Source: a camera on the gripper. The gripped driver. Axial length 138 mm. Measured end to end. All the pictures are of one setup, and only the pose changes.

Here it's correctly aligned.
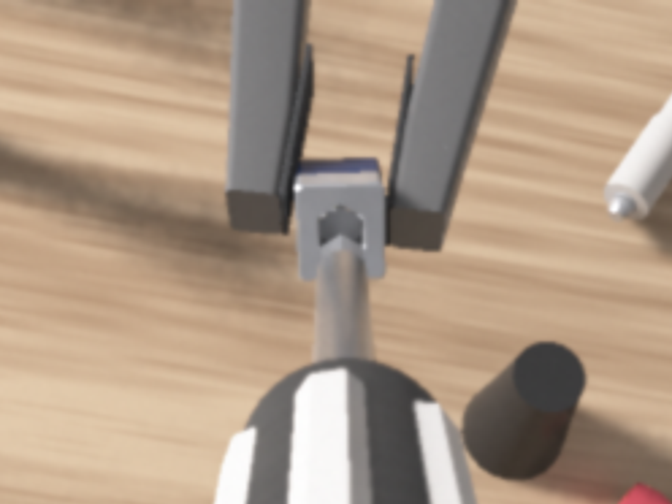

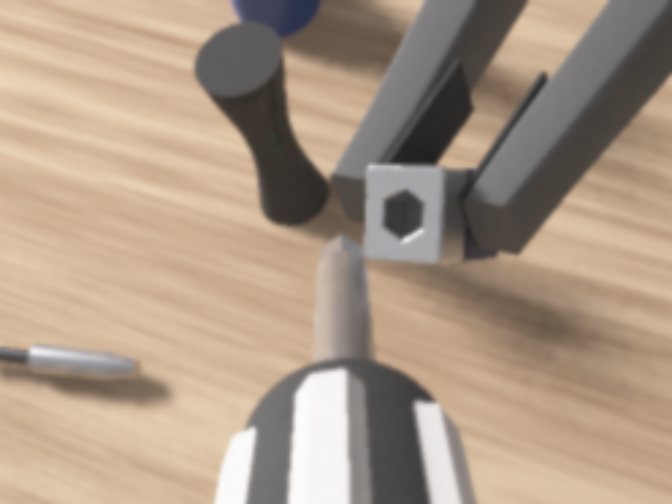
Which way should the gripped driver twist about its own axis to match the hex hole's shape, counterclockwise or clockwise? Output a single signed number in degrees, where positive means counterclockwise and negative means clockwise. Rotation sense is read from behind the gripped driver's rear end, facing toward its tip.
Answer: -2
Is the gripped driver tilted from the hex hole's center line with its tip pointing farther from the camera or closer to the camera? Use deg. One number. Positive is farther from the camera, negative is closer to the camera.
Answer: +27

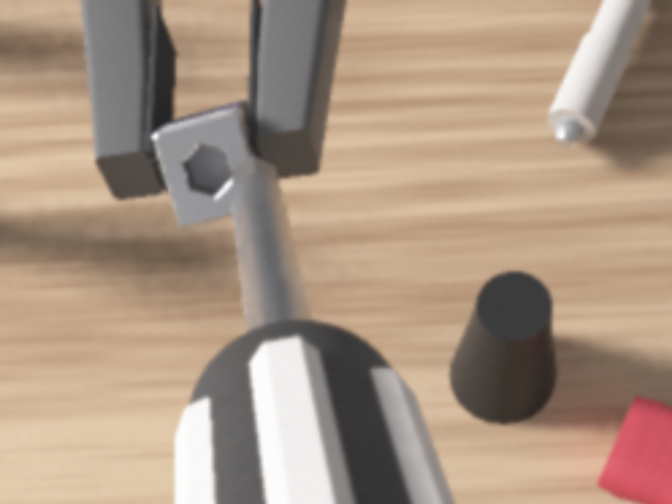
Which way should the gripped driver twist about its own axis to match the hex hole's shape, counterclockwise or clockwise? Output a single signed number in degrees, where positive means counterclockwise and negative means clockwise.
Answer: +13
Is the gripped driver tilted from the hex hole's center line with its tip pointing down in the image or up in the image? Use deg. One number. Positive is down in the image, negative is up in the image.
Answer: -7

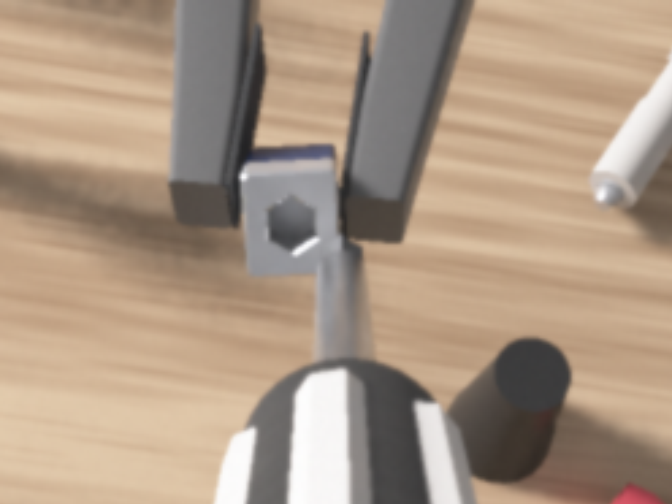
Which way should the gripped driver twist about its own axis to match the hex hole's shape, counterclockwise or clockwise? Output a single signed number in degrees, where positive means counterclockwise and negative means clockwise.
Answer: +1
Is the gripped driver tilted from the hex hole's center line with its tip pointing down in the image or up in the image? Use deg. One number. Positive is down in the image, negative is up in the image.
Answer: 0

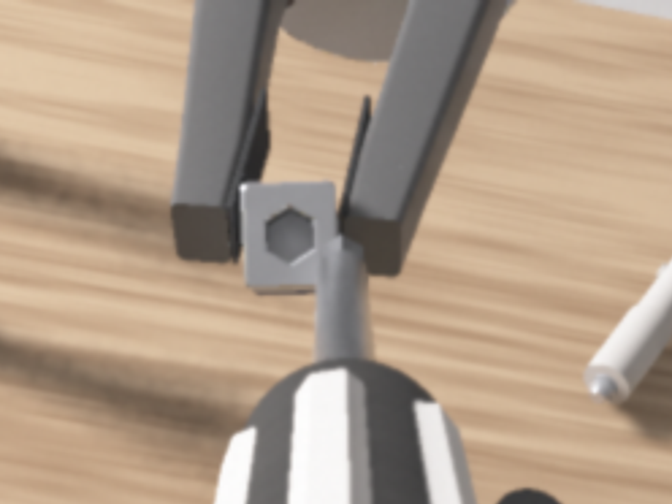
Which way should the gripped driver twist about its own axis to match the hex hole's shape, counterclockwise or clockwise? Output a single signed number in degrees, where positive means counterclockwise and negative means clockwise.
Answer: 0
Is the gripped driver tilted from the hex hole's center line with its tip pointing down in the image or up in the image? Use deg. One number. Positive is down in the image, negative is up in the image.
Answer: -16

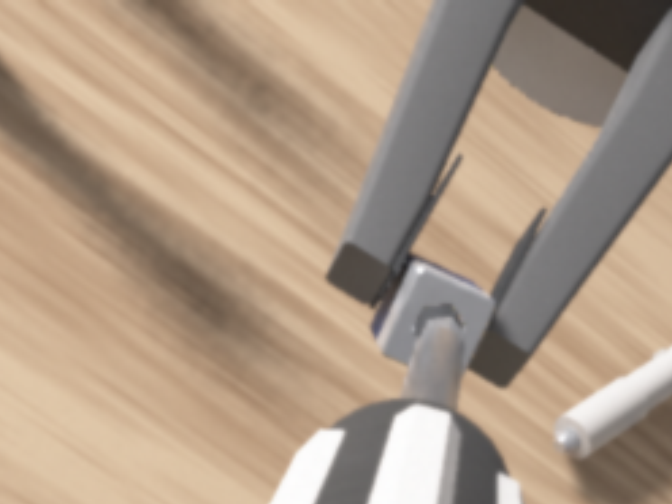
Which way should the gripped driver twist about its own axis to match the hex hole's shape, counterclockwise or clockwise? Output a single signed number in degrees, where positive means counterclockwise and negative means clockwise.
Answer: -3
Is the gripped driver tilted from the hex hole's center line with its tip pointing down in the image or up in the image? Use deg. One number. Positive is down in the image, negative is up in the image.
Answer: -1
